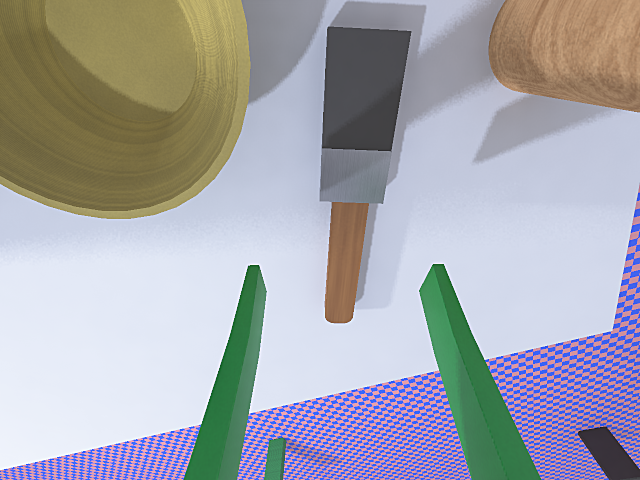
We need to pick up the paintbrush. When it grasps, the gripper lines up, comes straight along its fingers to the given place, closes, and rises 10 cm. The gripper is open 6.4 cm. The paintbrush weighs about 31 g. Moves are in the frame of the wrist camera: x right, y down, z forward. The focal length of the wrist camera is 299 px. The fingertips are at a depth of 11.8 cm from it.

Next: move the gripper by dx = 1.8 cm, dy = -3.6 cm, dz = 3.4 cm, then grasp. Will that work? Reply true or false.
true
